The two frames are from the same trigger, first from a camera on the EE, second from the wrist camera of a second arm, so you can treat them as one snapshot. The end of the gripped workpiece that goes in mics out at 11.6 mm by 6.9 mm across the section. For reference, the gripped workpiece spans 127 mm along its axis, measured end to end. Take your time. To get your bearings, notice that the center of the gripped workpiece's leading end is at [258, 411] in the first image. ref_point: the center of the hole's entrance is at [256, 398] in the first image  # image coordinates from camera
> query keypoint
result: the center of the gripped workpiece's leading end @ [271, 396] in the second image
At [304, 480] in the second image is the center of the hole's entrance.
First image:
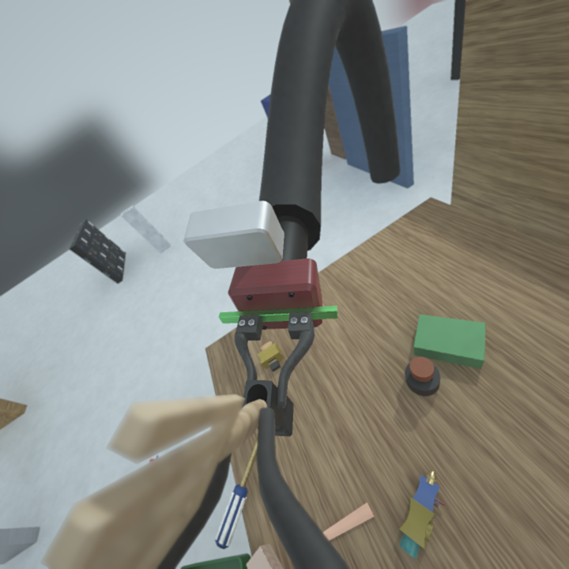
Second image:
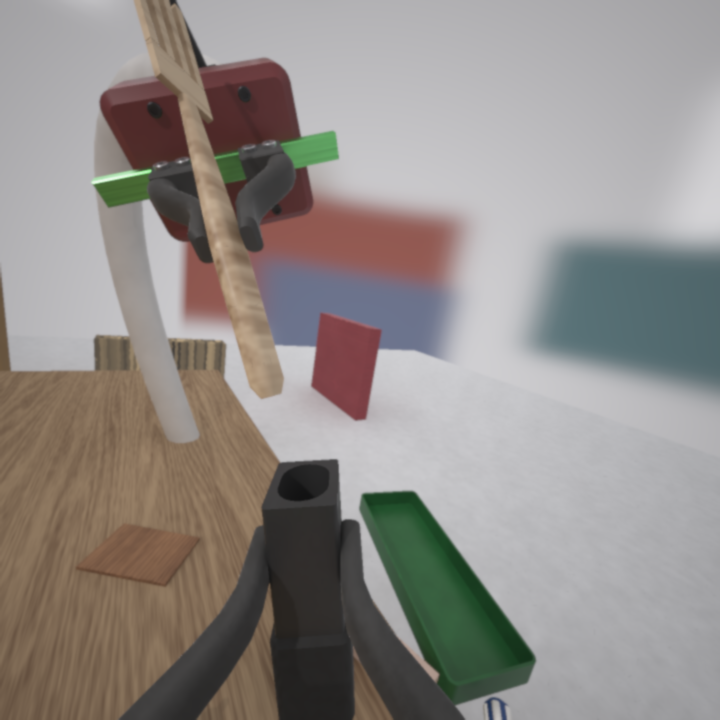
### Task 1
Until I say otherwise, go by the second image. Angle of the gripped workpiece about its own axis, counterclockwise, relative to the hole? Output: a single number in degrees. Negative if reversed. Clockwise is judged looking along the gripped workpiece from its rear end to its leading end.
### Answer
-19.5

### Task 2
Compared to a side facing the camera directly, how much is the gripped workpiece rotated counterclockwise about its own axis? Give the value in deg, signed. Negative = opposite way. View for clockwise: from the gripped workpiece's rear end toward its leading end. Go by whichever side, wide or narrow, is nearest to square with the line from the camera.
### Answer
-34.3

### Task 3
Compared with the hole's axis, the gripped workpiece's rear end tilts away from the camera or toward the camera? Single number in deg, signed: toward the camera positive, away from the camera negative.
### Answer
-16.5

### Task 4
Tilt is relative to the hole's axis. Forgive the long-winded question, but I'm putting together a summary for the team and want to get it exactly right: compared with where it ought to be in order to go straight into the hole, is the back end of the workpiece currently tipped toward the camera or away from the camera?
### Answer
Away

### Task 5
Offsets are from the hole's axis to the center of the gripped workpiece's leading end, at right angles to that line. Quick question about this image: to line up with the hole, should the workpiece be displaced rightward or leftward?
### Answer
It should be displaced rightward.

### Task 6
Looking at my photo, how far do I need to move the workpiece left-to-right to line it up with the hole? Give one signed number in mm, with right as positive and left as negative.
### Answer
+6.7 mm

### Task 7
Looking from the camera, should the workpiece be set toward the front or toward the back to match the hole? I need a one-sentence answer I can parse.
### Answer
It should be set toward the front.

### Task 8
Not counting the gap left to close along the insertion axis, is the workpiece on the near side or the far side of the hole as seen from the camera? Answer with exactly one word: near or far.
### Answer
far

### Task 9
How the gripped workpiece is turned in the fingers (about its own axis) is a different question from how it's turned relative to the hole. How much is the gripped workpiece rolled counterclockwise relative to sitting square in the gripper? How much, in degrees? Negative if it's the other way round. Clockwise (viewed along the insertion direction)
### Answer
-25.3
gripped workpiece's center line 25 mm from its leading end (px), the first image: [253, 415]
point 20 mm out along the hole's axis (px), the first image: [245, 390]
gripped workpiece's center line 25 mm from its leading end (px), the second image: [247, 311]
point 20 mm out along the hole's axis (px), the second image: [298, 407]
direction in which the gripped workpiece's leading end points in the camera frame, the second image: [0.29, 0.96, -0.04]
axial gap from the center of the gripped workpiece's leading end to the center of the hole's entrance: 2.04 cm
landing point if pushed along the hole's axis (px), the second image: [277, 463]
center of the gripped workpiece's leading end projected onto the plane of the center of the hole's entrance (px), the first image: [269, 418]

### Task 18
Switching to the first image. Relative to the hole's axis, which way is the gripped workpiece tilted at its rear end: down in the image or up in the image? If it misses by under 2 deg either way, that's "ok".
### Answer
down

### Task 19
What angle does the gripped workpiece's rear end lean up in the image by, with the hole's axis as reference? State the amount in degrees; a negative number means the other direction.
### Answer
-14.7
